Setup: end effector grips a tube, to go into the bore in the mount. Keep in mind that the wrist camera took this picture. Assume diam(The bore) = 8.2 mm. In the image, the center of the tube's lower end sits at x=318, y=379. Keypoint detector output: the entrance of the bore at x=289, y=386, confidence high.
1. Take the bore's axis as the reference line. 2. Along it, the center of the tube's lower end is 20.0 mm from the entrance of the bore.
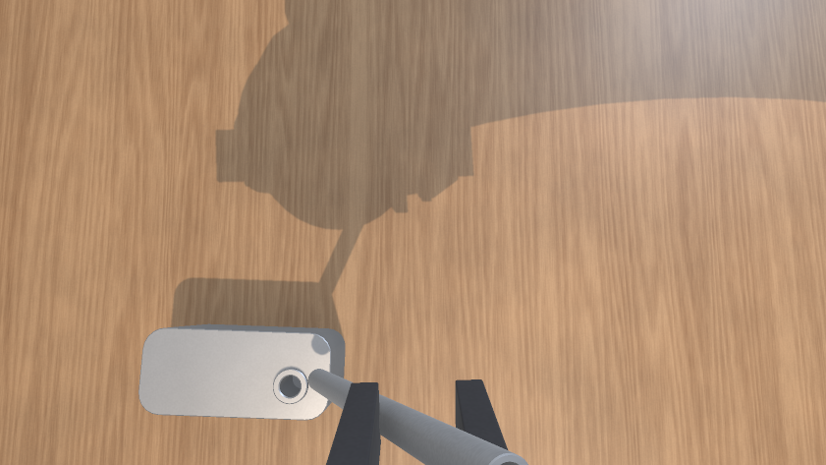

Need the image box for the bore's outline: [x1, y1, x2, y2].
[279, 375, 300, 397]

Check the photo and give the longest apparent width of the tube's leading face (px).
22

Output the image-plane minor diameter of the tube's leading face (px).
21

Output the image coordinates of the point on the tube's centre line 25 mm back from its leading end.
x=333, y=387

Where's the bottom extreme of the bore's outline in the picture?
x=289, y=397

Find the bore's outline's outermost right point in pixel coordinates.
x=300, y=386

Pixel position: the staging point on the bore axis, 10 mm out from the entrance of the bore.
x=283, y=390

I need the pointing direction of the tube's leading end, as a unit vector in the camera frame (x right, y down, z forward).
[-0.35, 0.14, 0.93]

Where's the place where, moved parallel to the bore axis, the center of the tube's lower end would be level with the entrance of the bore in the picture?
x=327, y=372

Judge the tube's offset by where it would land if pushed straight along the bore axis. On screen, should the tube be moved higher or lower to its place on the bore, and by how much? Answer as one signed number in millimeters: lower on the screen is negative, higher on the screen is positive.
-5.1 mm

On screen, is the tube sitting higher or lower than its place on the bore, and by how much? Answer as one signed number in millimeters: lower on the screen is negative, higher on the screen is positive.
+5.1 mm

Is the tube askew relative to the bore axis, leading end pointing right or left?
left

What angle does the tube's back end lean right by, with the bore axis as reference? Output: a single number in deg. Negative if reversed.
20

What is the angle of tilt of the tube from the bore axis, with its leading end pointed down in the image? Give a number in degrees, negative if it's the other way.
1
